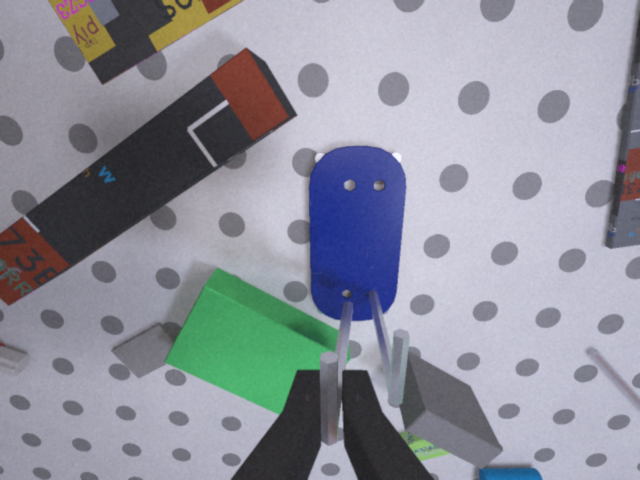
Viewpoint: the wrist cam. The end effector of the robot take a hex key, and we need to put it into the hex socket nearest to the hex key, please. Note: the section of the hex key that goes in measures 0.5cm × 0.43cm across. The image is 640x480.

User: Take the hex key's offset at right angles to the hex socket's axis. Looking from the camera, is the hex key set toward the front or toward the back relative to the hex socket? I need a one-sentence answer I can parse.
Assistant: It is set toward the front.

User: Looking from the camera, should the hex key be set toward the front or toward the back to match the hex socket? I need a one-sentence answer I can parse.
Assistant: It should be set toward the back.

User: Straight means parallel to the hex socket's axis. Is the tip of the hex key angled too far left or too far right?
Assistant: Too far right

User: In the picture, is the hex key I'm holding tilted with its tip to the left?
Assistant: No

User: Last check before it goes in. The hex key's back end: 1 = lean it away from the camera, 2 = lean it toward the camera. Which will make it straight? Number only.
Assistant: 1

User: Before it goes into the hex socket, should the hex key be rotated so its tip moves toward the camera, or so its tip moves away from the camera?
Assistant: It should be rotated so its tip moves toward the camera.
